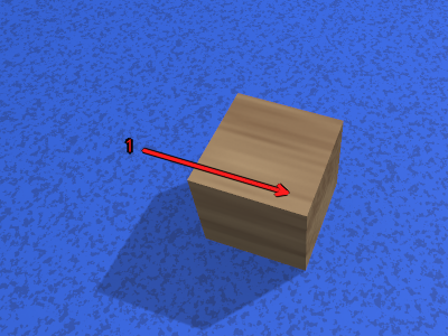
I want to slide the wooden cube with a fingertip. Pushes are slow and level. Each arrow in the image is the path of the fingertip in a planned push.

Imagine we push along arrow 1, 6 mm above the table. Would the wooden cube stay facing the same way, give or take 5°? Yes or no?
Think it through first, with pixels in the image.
The push goes from (144, 150) to (286, 192).
In the image, it goes mostly right.
The center of mass is at (271, 181). Projected to the push's height, it's at (273, 200).
The push's line passes above the center of mass.
Pushing right, above the center of mass, turns it clockwise.
Answer: No
